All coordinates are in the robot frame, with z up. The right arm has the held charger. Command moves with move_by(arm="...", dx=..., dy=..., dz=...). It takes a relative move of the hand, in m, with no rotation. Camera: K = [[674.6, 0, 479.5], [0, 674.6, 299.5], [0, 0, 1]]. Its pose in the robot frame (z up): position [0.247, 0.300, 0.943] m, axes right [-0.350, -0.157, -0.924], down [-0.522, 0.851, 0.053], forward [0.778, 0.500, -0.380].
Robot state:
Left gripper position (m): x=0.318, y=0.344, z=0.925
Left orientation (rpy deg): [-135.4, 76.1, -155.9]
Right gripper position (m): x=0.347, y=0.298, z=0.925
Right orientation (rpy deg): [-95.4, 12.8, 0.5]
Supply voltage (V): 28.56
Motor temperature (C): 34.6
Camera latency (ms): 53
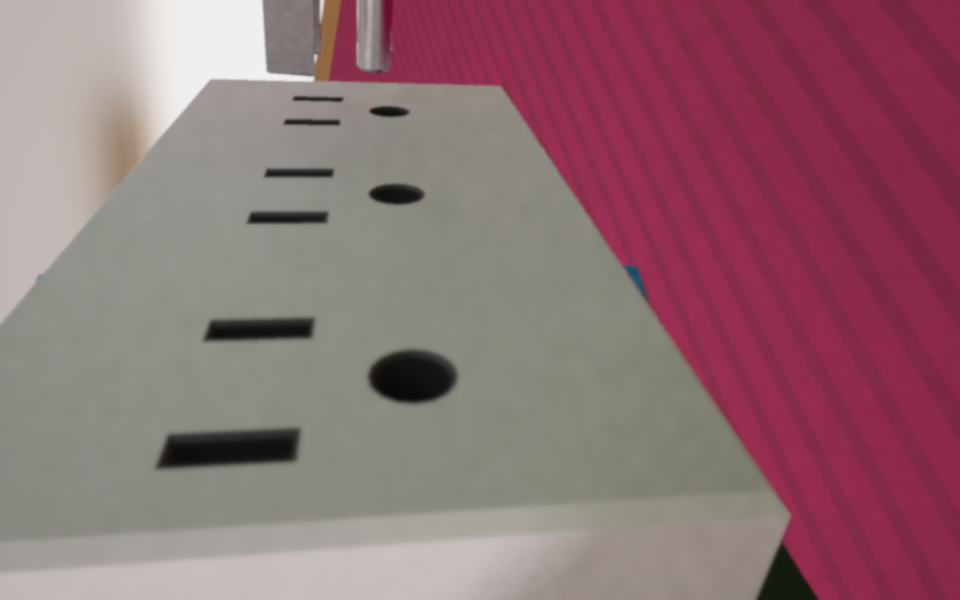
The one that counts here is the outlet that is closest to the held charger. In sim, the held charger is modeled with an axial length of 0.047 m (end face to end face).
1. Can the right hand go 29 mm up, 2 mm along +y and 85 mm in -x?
move_by(arm="right", dx=-0.085, dy=0.002, dz=0.029)
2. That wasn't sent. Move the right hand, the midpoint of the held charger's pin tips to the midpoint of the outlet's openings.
move_by(arm="right", dx=0.001, dy=0.007, dz=-0.003)
